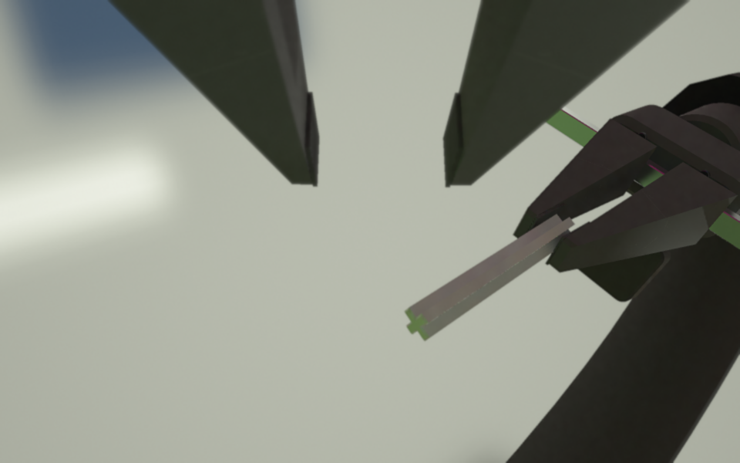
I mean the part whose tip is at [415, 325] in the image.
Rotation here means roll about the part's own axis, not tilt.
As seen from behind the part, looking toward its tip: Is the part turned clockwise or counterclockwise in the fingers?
counterclockwise

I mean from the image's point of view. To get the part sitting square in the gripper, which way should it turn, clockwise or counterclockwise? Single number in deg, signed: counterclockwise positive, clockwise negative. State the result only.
+19
